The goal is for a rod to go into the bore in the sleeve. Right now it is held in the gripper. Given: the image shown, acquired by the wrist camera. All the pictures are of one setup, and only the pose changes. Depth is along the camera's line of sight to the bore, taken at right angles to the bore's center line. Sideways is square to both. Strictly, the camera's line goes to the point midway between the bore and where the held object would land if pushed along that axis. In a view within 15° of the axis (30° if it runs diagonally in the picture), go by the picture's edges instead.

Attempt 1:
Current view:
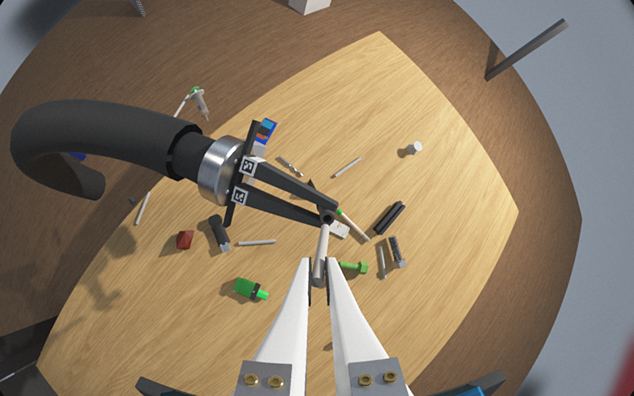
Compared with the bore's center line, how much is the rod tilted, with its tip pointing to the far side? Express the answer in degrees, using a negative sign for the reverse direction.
2
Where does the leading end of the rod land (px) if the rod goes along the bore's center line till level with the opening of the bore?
[323, 219]
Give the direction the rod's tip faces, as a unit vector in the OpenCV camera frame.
[0.10, -0.29, 0.95]
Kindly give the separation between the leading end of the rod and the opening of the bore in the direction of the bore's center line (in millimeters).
20

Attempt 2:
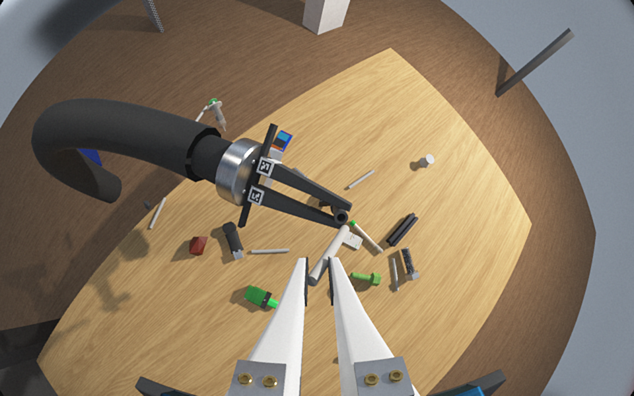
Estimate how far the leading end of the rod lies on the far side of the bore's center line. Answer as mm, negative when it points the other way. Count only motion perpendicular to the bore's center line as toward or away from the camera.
2
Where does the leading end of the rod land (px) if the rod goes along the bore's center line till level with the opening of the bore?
[341, 219]
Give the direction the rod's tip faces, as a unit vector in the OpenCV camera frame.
[0.36, -0.28, 0.89]
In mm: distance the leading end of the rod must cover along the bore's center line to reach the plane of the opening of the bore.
Unclear from this far: probably 17 to 41 mm. A closer look would settle it.

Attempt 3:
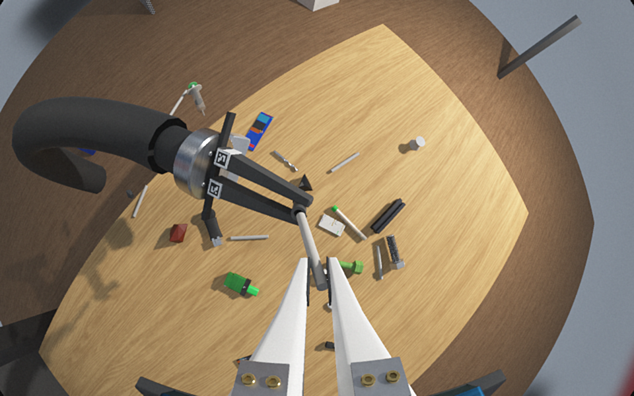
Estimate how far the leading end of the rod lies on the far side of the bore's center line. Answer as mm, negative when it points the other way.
-3
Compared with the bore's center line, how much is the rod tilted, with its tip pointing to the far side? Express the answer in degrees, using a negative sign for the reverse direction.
-9
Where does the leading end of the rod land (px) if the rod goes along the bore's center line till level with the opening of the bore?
[301, 211]
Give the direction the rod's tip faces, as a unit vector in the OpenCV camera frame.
[-0.22, -0.48, 0.85]
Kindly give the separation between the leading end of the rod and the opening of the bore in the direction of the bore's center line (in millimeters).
10

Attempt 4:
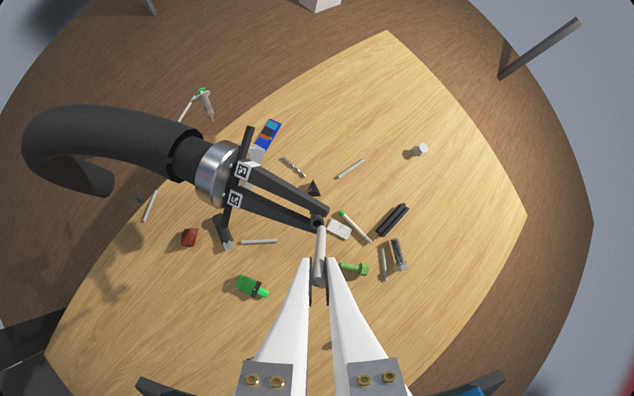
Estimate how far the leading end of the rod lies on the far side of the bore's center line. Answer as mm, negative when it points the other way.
-4
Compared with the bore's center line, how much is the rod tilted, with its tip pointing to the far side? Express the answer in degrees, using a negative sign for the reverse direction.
2
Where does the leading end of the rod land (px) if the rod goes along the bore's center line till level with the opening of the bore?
[321, 219]
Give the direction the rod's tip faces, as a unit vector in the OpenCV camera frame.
[0.05, -0.27, 0.96]
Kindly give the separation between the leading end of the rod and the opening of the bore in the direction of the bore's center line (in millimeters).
22

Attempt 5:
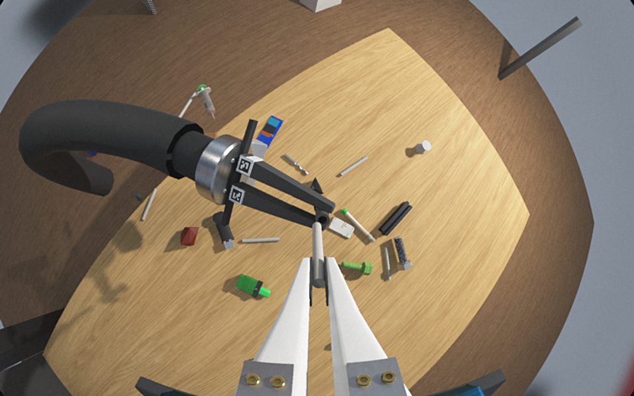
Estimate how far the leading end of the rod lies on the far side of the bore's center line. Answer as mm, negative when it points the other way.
-1
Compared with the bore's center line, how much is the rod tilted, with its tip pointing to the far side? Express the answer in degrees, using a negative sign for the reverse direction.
-1
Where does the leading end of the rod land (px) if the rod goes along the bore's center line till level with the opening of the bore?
[316, 219]
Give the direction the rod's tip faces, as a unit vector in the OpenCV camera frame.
[-0.02, -0.32, 0.95]
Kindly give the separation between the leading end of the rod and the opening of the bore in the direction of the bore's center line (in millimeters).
15
